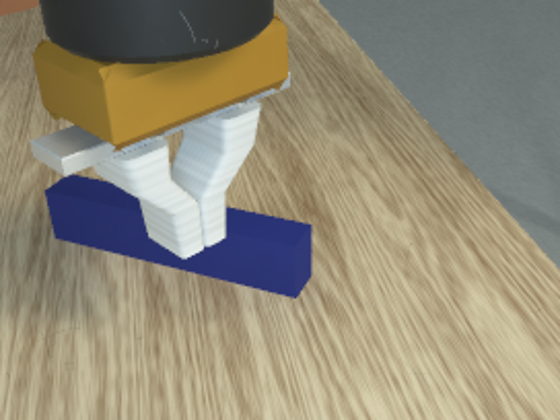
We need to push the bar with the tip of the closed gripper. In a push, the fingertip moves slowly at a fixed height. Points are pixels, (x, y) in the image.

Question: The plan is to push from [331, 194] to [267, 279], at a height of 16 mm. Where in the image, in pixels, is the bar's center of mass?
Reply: [174, 231]

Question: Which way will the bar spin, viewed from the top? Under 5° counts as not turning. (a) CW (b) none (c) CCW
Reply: a
